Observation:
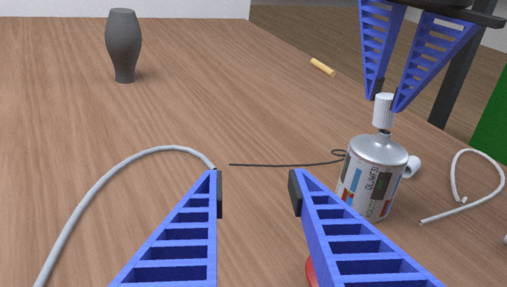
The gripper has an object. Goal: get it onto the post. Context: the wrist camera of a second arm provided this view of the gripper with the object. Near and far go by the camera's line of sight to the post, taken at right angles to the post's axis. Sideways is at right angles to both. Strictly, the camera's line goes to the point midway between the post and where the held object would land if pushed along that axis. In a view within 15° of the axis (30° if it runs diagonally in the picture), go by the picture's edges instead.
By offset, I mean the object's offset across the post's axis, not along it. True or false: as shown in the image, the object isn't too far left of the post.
False
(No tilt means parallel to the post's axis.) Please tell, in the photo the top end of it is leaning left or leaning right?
left
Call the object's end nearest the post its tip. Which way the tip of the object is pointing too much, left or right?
It points too much to the right.
